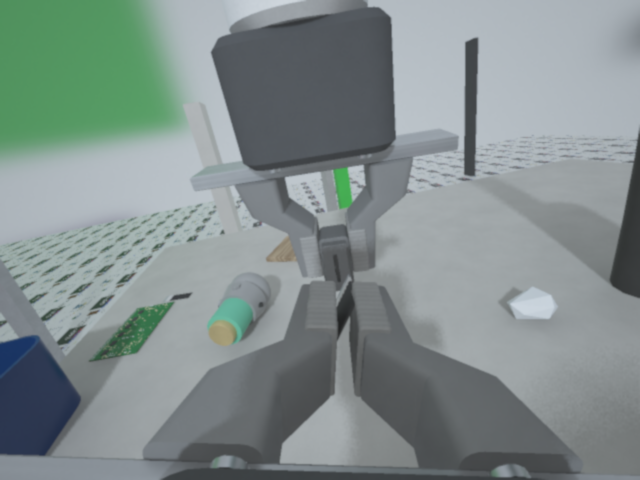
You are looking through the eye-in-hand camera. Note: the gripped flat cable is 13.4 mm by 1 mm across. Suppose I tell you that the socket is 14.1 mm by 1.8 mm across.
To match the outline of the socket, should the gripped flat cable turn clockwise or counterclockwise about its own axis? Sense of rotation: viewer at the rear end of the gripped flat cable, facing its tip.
Counterclockwise
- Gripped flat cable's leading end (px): (342, 289)
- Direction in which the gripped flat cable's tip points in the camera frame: [0.05, -0.06, 1.00]
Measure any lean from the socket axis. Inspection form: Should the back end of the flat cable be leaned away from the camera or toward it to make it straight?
The back end should be leaned 16° away from the camera.
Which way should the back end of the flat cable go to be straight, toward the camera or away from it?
Away from the camera, by 16°.
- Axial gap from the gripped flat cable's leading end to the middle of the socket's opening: 12.8 mm
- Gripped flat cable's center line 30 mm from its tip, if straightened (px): (346, 340)
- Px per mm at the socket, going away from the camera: 2.0
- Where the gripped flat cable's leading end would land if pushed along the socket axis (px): (341, 274)
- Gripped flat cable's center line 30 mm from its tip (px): (343, 315)
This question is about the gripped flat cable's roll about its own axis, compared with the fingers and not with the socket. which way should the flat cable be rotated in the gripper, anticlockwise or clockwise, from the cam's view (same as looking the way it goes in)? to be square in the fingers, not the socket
anticlockwise
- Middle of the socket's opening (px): (337, 269)
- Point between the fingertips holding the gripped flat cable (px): (342, 311)
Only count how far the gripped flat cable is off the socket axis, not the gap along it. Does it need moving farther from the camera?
No.
